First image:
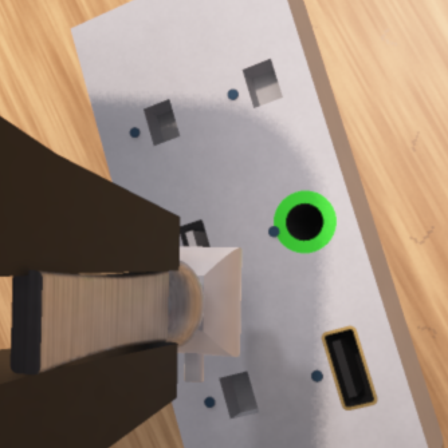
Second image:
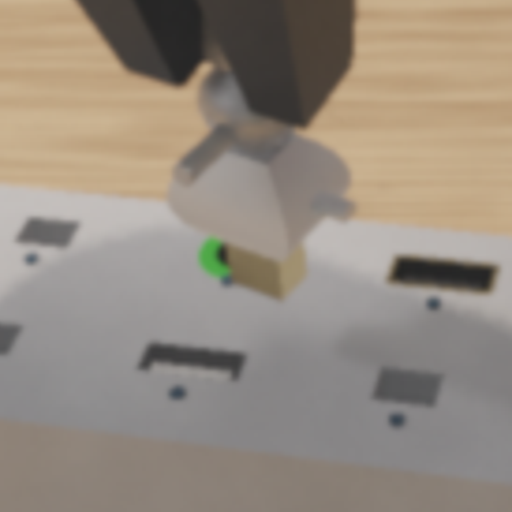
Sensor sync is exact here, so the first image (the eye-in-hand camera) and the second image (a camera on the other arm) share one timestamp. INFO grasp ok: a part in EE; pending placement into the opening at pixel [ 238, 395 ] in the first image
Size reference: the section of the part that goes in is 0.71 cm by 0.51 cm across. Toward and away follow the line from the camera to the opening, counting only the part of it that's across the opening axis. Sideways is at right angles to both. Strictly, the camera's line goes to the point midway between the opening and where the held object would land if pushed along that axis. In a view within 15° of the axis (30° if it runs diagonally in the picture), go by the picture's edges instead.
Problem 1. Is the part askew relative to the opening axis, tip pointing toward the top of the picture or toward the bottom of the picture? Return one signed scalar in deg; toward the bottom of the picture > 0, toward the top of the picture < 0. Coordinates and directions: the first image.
-0.3

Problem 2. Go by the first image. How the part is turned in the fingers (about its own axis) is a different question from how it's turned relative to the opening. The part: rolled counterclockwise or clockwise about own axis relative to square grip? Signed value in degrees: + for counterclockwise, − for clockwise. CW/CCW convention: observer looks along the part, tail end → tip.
0.0

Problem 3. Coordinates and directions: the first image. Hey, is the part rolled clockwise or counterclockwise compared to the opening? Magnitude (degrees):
Clockwise, 17.9 deg

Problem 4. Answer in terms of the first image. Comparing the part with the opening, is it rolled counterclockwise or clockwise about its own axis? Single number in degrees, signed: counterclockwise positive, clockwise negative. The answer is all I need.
-17.9

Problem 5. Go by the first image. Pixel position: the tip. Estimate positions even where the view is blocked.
(223, 296)

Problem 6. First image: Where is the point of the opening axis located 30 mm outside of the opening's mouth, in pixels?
(181, 426)

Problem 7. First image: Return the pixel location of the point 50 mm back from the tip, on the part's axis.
(87, 314)

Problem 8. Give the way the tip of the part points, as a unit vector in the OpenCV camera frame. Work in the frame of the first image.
[0.37, 0.03, 0.93]

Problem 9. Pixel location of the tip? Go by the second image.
(269, 280)

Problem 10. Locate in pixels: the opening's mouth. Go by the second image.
(407, 386)

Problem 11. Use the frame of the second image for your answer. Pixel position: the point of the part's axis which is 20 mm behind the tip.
(253, 140)

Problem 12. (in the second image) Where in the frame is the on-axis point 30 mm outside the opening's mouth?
(393, 178)

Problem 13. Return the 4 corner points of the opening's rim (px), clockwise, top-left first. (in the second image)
(381, 366), (444, 374), (434, 407), (370, 399)

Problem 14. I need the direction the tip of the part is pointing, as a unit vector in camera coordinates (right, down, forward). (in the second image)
[0.04, 0.82, 0.57]

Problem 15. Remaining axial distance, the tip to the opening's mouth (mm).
9.4 mm

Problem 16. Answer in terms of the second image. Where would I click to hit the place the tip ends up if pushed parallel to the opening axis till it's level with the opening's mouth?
(277, 341)

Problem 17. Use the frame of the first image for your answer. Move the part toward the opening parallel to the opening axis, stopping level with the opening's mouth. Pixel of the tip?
(238, 295)

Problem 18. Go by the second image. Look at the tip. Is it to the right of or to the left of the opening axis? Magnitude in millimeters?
Left, 14.5 mm
